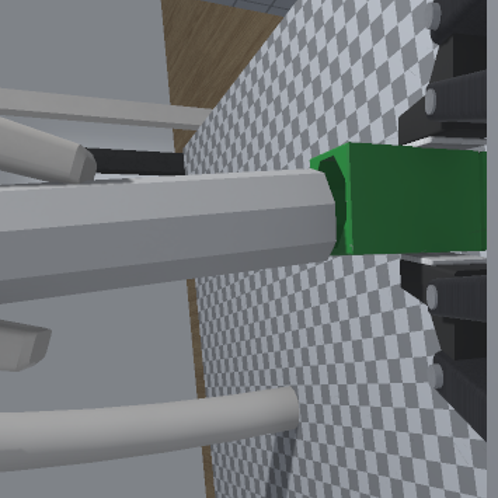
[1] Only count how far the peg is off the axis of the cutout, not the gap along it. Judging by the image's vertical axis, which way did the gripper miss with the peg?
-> Down
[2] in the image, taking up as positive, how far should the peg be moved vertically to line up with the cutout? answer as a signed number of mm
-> +2.4 mm
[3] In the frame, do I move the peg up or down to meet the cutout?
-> up
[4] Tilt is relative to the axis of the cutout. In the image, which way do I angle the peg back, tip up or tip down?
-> Tip down
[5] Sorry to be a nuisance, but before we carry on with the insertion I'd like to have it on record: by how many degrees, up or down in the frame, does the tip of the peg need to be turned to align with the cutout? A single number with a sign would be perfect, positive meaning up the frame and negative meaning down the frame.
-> -5°
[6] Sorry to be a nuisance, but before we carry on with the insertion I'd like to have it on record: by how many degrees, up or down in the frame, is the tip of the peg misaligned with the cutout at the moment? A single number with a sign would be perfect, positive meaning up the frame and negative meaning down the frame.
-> +5°
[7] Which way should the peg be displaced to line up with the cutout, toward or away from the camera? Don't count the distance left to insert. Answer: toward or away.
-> toward
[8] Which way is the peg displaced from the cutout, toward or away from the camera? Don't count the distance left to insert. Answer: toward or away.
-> away
